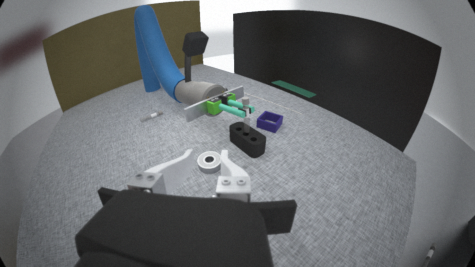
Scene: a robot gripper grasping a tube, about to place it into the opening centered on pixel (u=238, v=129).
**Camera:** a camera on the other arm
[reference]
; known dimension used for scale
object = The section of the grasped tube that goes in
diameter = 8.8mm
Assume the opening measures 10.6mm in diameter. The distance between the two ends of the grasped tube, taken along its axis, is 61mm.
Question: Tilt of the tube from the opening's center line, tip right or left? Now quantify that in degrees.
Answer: Right, 4°

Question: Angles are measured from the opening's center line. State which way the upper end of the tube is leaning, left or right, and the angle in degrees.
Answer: Left, 4 degrees

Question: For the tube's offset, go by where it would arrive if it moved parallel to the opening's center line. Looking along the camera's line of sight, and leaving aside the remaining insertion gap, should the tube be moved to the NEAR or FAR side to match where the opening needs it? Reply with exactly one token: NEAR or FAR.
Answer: FAR

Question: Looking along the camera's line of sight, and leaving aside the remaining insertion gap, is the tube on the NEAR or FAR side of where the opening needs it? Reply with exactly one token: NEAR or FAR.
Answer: NEAR

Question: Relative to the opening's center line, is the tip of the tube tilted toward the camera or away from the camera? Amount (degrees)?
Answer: Toward, 2°

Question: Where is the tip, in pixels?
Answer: (247, 132)

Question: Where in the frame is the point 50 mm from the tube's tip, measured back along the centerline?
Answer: (245, 104)

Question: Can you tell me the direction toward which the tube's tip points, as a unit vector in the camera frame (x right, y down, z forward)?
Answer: [0.08, 0.84, 0.54]

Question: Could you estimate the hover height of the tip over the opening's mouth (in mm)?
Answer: 0.2 mm

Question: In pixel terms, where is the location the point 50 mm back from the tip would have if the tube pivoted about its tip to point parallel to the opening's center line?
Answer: (247, 105)

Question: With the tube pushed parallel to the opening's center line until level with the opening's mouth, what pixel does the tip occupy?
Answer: (247, 132)
